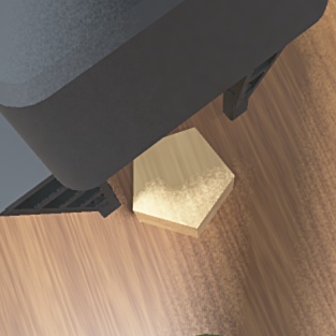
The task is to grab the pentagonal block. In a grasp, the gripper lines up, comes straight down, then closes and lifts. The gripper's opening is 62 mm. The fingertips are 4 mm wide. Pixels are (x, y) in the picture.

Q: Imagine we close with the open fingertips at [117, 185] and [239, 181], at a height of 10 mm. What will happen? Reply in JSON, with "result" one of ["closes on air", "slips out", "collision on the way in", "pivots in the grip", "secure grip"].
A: {"result": "secure grip"}
